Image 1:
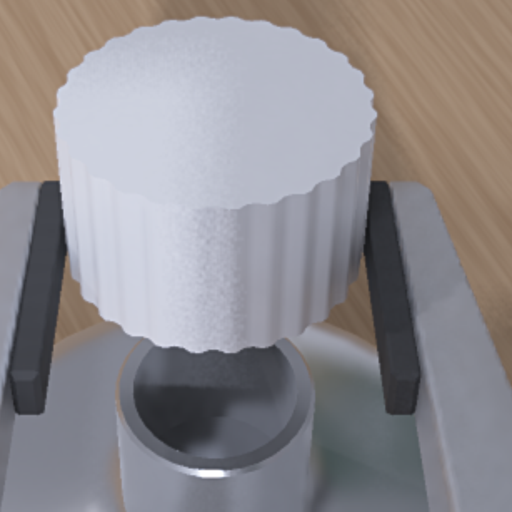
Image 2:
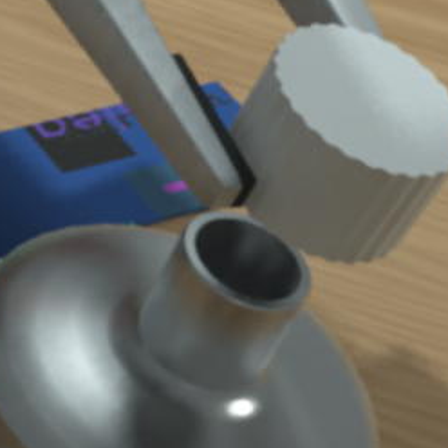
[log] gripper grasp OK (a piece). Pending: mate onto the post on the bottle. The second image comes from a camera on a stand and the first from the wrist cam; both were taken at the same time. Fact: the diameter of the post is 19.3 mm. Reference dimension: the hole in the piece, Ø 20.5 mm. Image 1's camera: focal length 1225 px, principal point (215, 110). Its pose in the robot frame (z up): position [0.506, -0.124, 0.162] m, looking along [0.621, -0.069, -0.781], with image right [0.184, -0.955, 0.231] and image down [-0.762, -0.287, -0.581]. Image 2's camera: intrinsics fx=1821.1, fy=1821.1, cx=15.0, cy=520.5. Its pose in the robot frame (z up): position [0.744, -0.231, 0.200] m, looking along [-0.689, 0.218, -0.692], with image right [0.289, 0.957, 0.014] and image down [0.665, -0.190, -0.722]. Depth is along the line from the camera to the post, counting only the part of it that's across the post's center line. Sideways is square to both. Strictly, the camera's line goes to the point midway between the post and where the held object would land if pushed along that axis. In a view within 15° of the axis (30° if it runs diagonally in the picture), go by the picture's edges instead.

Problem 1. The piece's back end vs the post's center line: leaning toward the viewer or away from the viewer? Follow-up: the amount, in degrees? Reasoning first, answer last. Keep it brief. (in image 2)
If it were straight, the piece would be seen about 57° from end-on
It's seen about 55° from end-on
Its back end leans 57 - 55 = 2° toward the viewer, so its leading end points away from the viewer
So: 2 deg toward
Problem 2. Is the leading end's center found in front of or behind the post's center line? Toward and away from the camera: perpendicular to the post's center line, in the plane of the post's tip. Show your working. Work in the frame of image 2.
Image 2: leading end at (313, 187), post at (248, 258)
Image 1: leading end at (215, 241), post at (215, 387)
Let g be the gap along the axis, d the offset away from image 2's camera, and s the offset to the right in image 2
s ≈ 2.8 mm
In image 2 it looks 11.9 mm out along the axis: 0.81 g + 0.59 d = 11.9
In image 1 it looks 12.7 mm out along the axis: 0.6 g - 0.52 d + 0.6 s = 12.7
Solving: g = 16.4 mm, d = -2.3 mm
So: in front
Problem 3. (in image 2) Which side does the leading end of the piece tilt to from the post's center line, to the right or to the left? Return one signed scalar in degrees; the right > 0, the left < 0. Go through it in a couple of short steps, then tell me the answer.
Leading end at (313, 187)
10 mm back along its center line: (350, 130)
If it were straight, that would be at (348, 127)
The difference has a component of 3.8 px to the right
At about 8.04 px/mm, that's 3.8 / 8.04 = 0.5 mm
Its back end leans asin(0.5 / 10) = 3° that way, so its leading end points to the left
So: -3
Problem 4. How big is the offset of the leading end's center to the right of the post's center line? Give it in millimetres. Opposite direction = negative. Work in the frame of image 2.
2.8
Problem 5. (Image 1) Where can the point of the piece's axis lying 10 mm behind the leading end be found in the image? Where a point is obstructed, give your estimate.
(215, 154)
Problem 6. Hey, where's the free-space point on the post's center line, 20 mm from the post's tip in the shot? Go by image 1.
(216, 242)
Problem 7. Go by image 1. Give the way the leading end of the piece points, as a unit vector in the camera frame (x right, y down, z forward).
[0.00, 0.80, 0.60]
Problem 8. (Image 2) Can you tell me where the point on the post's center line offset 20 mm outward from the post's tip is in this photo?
(311, 146)
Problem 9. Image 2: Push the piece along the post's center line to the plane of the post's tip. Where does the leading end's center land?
(261, 277)
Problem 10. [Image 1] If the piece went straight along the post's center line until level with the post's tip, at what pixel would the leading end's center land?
(214, 357)
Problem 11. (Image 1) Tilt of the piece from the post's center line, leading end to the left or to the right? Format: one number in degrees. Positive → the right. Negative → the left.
0
